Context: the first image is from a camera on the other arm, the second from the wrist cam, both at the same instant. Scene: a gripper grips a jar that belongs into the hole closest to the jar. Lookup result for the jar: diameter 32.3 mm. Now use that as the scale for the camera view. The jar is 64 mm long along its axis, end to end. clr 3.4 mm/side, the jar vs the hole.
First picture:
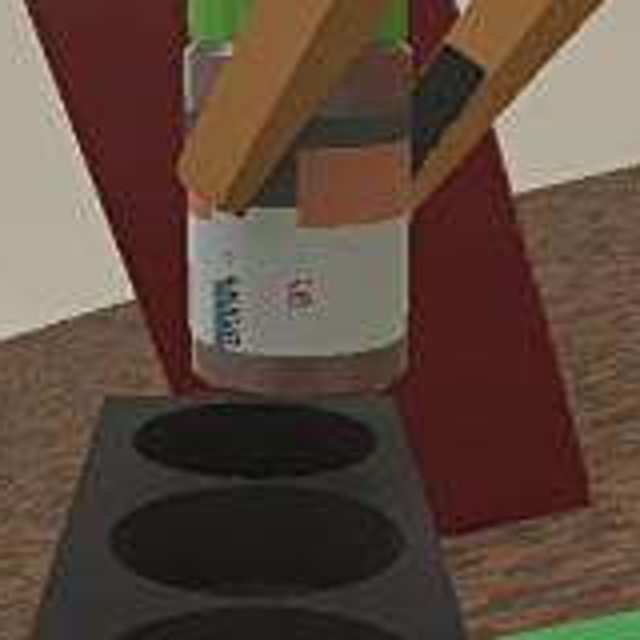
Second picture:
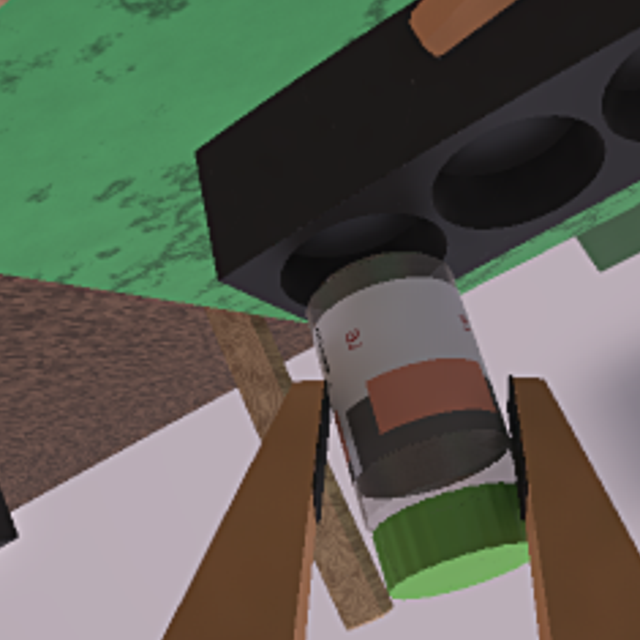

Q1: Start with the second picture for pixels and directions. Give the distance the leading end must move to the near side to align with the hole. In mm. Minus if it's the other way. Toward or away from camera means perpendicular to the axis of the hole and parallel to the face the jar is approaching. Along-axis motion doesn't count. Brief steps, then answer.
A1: The second picture: leading end at (377, 289), hole at (364, 264)
The first picture: leading end at (298, 375), hole at (255, 437)
Let g be the gap along the axis, d the offset away from the second picture's camera, and s the offset to the right in the second picture
s ≈ 1.3 mm
In the second picture it looks 5.8 mm out along the axis: 0.86 g + 0.51 d = 5.8
In the first picture it looks 6.6 mm across the axis (right is positive): -0.9 d - 0.45 s = 6.6
Solving: g = 11.5 mm, d = -8.0 mm
Final answer: -8.0

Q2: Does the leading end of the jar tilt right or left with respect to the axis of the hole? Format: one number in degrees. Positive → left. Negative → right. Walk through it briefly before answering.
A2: Leading end at (377, 289)
50 mm back along its center line: (445, 506)
If it were straight, that would be at (439, 508)
The difference has a component of 6.0 px right
At about 5.15 px/mm, that's 6.0 / 5.15 = 1.2 mm
Its back end leans asin(1.2 / 50) = 1° that way, so its leading end points left
Final answer: 1

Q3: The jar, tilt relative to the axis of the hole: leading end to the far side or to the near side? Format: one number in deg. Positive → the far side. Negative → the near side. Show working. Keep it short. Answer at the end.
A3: If it were straight, the jar would be seen about 61° from end-on
It's seen about 61° from end-on
Its back end leans 61 - 61 = 0°
Final answer: 0

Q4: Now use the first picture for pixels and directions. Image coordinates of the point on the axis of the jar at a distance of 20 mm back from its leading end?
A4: (298, 247)

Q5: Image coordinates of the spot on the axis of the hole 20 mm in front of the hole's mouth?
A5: (255, 314)

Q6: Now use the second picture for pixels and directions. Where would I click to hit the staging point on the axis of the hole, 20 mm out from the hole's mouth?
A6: (385, 341)

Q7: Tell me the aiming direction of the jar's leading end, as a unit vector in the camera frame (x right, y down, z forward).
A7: [-0.28, -0.88, 0.38]

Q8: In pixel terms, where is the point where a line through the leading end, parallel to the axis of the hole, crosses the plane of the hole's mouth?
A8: (365, 245)

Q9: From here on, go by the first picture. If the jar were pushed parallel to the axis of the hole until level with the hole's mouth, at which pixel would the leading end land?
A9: (297, 447)
